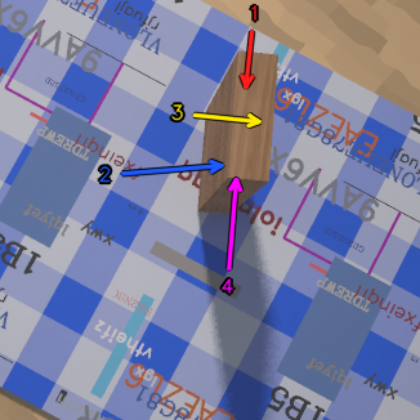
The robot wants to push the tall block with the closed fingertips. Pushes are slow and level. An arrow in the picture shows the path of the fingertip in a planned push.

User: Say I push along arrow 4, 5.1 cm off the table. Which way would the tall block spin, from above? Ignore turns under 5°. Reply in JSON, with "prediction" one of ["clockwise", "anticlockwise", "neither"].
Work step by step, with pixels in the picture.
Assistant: The push goes from [229, 268] to [236, 179].
In the picture, it goes mostly up.
The center of mass is at [233, 141]. Projected to the push's height, it's at [240, 133].
The push's line passes through the center of mass.
Pushing up, through the center of mass, slides it with almost no turn.
Answer: {"prediction": "neither"}
